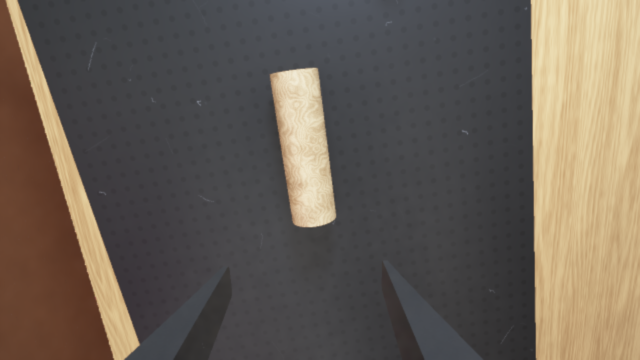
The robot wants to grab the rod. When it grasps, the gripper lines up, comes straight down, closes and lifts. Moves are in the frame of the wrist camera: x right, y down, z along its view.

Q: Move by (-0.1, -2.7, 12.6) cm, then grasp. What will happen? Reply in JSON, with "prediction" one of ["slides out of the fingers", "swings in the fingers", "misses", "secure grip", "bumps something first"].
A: {"prediction": "slides out of the fingers"}

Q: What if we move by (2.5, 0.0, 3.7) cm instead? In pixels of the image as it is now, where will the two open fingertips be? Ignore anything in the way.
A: (286, 262) and (411, 258)

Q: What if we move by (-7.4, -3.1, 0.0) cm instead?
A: (89, 220) and (240, 214)
